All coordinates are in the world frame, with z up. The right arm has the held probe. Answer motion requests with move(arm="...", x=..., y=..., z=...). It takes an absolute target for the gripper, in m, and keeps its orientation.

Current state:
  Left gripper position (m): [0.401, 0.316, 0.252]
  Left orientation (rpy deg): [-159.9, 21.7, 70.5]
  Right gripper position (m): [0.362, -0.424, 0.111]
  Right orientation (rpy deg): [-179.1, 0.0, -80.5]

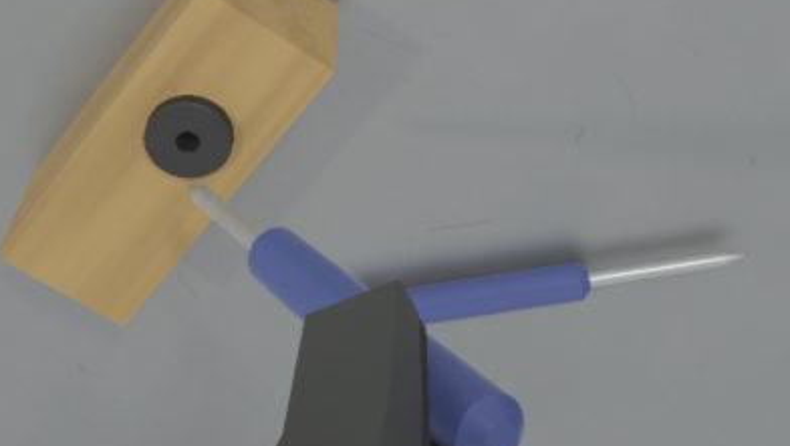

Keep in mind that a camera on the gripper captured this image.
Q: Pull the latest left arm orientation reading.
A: [-159.9, 21.7, 70.5]
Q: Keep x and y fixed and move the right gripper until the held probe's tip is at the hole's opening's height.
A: move(arm="right", x=0.362, y=-0.424, z=0.091)
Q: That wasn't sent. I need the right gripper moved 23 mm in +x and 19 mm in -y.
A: move(arm="right", x=0.385, y=-0.443, z=0.111)
